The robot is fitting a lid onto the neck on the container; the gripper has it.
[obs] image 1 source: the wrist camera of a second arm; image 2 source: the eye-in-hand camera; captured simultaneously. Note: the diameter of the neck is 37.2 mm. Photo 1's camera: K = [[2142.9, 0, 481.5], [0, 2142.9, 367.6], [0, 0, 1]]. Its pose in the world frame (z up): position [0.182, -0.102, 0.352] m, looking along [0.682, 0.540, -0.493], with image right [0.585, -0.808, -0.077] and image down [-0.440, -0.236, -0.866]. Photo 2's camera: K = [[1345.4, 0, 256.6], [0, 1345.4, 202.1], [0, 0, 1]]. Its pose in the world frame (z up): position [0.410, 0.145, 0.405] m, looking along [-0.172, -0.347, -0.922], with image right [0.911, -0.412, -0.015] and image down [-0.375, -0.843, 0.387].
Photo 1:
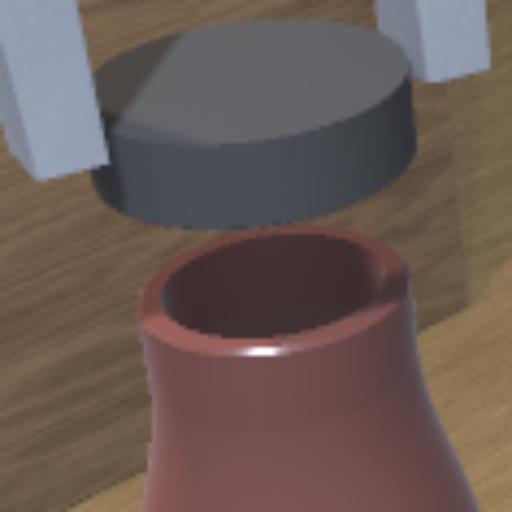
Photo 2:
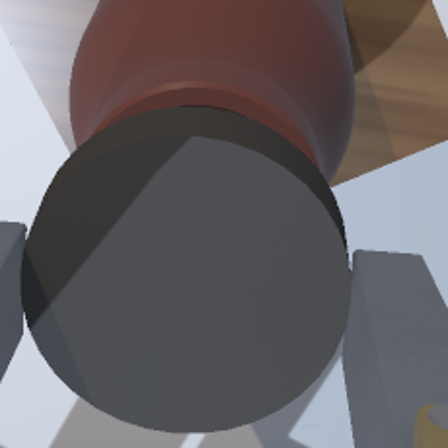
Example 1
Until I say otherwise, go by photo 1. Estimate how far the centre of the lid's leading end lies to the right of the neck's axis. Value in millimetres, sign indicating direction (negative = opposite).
0
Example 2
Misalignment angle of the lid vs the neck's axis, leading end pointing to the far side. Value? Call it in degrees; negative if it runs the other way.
0
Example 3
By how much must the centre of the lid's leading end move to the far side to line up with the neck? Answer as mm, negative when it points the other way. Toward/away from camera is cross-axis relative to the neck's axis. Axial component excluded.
0
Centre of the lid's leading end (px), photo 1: (255, 159)
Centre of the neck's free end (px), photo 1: (273, 283)
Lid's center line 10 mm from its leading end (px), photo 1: (245, 88)
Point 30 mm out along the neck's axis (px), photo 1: (243, 76)
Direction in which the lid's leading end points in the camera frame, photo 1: [0.07, 0.87, 0.49]
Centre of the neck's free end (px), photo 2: (198, 201)
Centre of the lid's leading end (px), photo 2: (190, 254)
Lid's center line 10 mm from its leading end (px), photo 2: (186, 286)
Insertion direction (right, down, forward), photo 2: [0.01, -0.39, 0.92]
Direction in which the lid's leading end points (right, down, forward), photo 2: [0.01, -0.39, 0.92]
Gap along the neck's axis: 18 mm
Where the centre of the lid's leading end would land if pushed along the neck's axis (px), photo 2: (198, 201)
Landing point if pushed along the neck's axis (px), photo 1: (272, 284)
